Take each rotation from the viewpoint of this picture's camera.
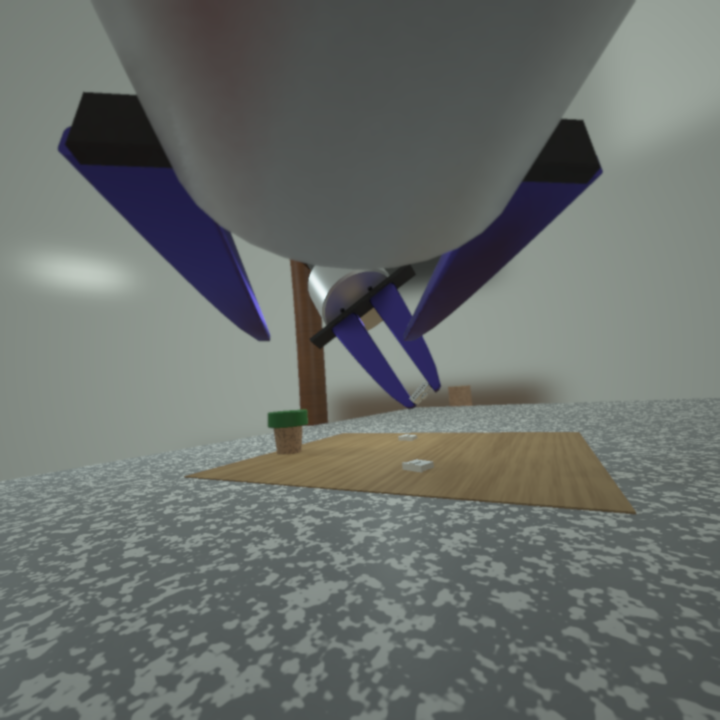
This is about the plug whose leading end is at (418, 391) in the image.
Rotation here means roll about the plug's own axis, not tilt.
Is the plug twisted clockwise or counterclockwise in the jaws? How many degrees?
14 deg counterclockwise
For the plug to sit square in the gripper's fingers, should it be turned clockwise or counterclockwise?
clockwise
